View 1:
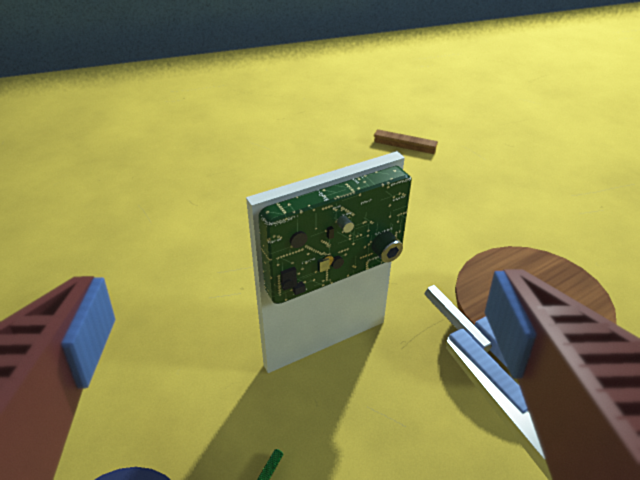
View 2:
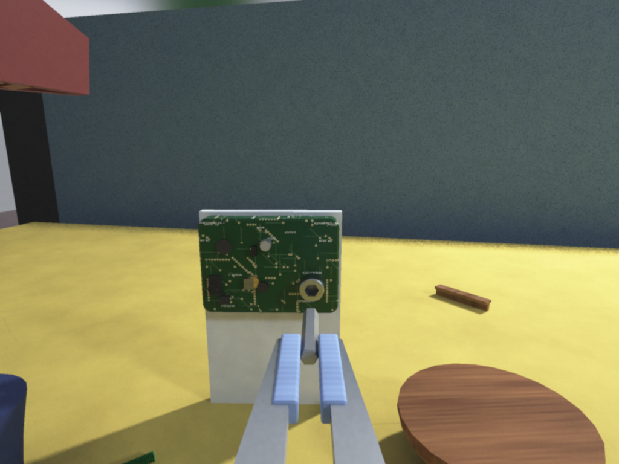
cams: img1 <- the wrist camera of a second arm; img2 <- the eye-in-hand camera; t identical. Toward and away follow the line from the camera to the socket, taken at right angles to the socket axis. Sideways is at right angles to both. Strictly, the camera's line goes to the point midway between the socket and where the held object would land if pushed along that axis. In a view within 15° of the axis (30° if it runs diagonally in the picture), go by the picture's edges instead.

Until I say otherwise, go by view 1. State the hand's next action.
It's lined up and straight, so push it straight in.
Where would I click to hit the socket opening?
(392, 252)
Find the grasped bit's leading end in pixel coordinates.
(429, 290)
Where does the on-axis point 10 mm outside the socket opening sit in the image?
(405, 266)
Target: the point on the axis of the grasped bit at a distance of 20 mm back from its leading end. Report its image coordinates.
(461, 323)
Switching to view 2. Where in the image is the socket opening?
(311, 290)
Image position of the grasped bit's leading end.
(310, 313)
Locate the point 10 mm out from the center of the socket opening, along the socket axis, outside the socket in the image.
(311, 298)
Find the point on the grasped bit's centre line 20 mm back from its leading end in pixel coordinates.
(309, 336)
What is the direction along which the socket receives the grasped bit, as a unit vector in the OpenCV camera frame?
[0.02, -0.22, 0.98]
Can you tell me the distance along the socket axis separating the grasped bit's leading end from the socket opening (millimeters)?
26.7
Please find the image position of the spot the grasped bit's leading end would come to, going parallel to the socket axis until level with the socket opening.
(311, 290)
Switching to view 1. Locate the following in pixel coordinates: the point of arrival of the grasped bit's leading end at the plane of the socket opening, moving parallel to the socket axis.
(392, 252)
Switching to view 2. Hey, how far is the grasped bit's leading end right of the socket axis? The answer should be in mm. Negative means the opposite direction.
0.0
